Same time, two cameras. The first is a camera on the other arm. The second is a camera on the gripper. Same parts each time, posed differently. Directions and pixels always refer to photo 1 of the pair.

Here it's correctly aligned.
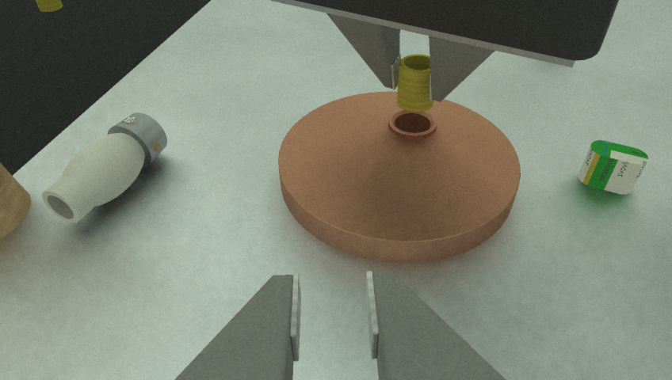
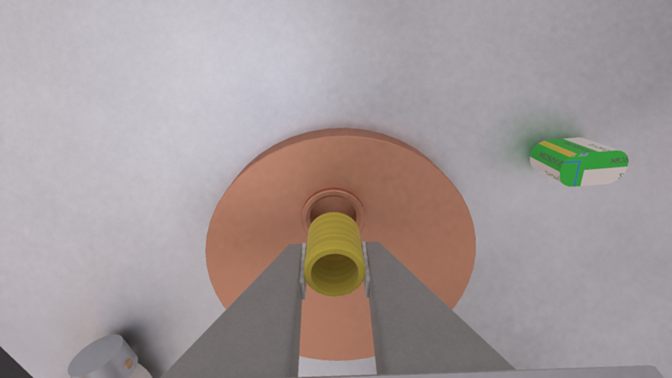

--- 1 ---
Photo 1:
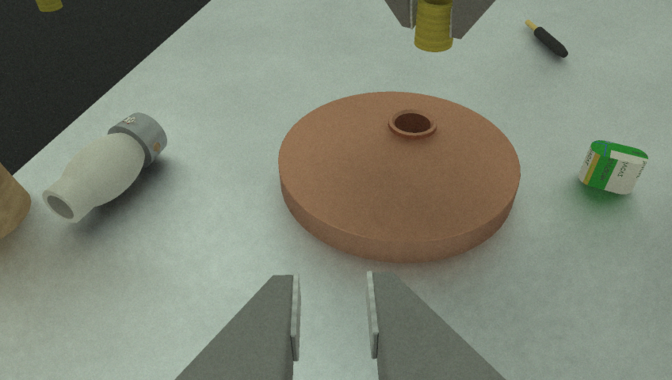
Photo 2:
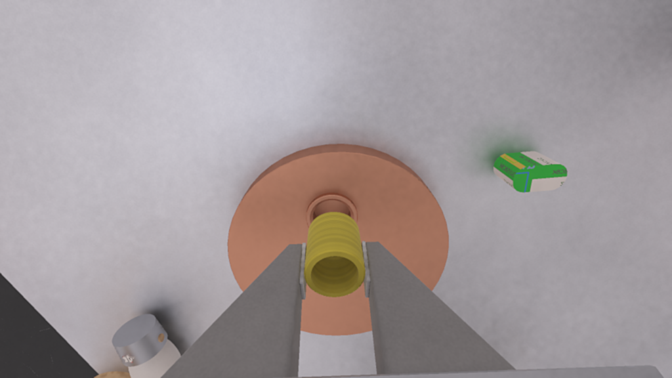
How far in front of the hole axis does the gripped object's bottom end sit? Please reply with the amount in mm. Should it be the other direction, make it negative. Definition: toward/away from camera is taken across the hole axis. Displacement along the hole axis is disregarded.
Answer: -13.6
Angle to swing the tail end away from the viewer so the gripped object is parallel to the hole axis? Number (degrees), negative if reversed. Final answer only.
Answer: 1.1

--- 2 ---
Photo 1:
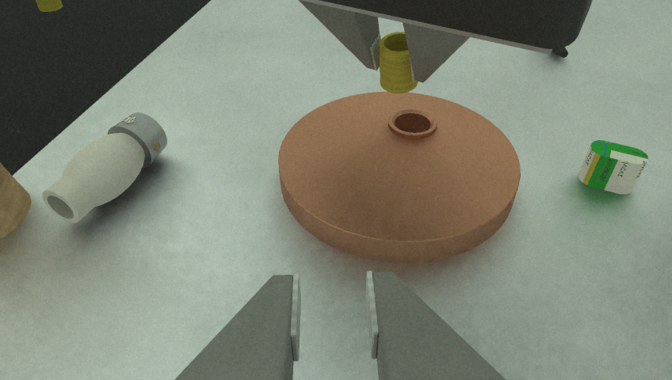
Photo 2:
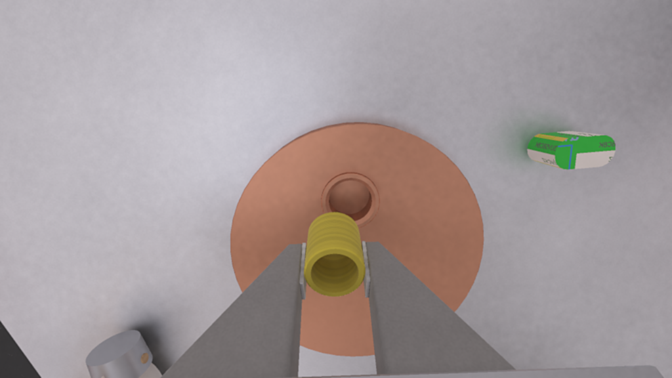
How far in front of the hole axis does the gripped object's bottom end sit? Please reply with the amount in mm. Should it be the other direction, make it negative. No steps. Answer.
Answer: 1.5
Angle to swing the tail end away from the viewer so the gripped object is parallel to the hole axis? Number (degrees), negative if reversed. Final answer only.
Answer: 7.5
